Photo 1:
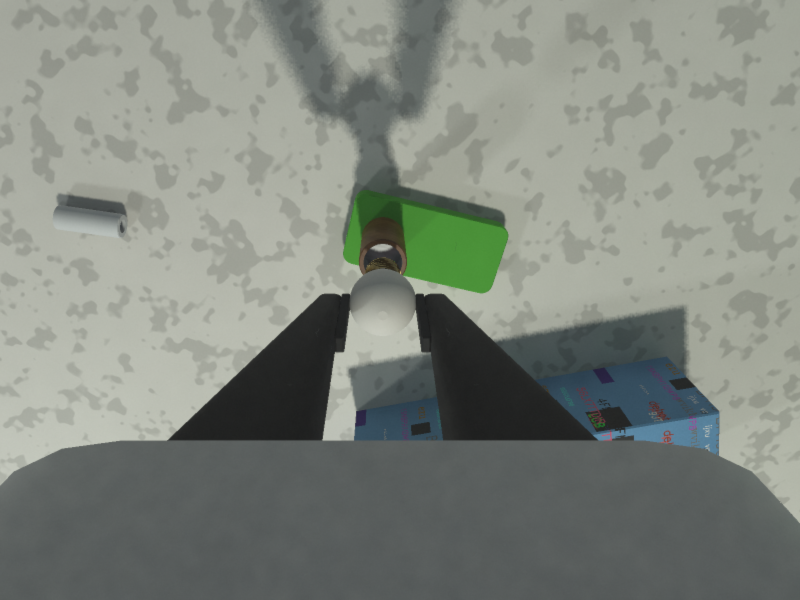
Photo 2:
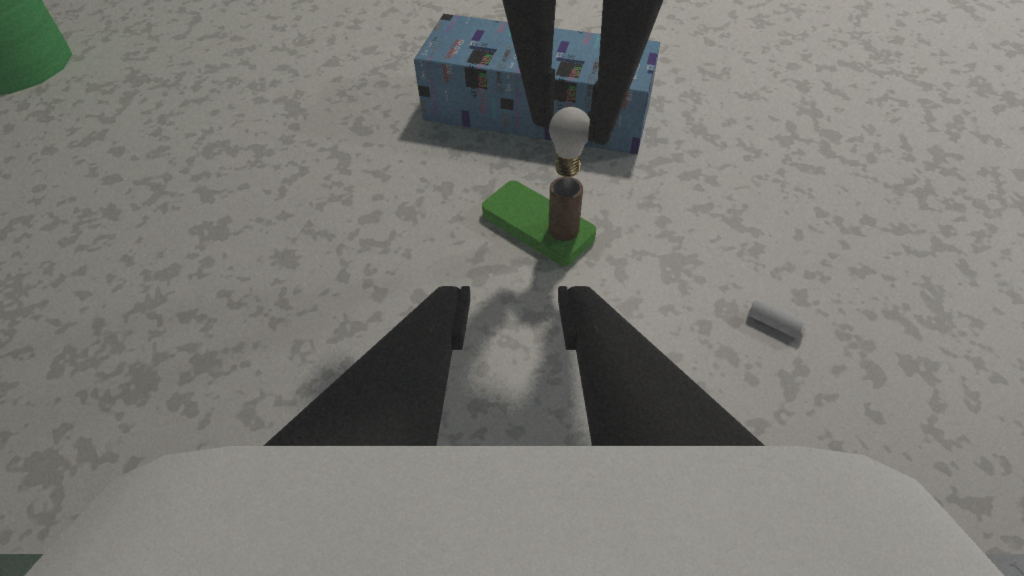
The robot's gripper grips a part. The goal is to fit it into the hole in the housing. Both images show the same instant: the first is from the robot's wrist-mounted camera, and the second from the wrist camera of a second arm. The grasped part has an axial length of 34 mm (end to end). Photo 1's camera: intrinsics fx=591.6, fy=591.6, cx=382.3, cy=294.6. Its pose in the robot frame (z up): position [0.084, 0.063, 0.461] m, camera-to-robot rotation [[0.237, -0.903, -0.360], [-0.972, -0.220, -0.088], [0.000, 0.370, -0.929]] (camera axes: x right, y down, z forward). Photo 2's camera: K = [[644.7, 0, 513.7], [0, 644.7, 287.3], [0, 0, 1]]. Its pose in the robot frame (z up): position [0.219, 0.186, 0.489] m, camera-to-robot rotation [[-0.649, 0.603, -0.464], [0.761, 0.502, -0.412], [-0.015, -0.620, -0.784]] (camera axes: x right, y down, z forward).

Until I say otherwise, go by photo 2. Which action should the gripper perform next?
It's lined up and straight, so guide it straight in.
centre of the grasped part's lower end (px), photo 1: x=382, y=273
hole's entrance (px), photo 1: x=382, y=262
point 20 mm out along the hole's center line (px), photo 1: x=382, y=283
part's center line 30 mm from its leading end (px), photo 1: x=382, y=309
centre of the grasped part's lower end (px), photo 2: x=567, y=169
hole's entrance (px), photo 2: x=566, y=187
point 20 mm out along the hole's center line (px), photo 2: x=568, y=156
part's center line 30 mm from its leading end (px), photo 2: x=570, y=119
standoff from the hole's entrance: 11.6 mm
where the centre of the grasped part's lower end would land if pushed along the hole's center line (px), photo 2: x=566, y=187
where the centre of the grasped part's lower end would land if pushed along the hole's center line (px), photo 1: x=382, y=262
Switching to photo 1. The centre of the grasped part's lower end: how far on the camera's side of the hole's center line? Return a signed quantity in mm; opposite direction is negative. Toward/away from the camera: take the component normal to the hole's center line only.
0.1
